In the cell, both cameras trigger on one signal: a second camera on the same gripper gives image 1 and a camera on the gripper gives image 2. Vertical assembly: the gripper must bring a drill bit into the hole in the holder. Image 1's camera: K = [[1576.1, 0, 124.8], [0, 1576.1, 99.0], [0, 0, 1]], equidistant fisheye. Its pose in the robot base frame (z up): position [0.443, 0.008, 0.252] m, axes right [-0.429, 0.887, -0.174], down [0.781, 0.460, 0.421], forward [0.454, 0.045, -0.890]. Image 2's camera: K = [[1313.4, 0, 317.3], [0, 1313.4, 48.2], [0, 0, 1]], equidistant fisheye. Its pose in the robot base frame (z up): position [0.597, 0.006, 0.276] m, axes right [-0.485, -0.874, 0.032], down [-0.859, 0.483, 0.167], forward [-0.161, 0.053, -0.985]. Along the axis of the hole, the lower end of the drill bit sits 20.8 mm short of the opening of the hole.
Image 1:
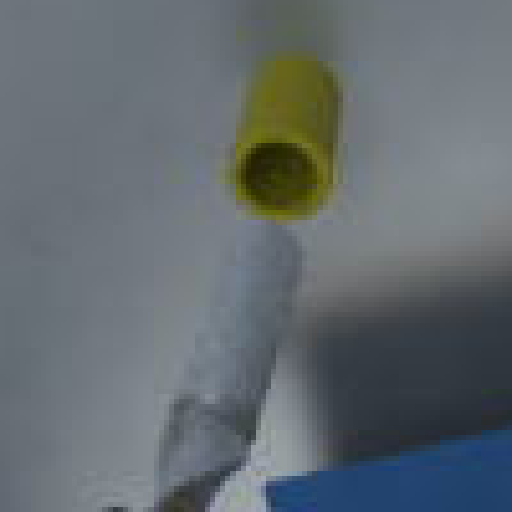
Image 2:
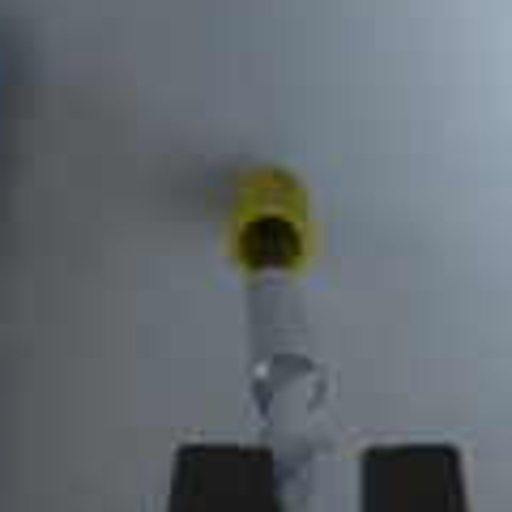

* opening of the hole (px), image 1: (278, 178)
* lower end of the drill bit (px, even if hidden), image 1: (267, 252)
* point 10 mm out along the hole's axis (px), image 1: (271, 214)
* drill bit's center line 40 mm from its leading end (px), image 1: (206, 443)
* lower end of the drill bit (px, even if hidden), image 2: (272, 293)
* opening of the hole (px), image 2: (269, 245)
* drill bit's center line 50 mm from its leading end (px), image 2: (294, 428)
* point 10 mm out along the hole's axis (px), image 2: (269, 264)
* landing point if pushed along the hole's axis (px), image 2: (272, 250)
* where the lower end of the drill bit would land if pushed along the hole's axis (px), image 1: (282, 172)

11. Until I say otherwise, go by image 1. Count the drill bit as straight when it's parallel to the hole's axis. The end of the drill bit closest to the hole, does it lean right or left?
It leans right.

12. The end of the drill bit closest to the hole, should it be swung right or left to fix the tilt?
It should be swung left.

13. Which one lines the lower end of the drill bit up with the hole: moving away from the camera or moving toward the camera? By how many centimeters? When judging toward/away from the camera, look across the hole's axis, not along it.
away, 0.09 cm

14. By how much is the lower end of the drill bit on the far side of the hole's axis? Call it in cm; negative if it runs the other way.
-0.09

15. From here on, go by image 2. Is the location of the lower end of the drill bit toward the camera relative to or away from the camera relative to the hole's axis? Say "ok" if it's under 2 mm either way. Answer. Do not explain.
ok
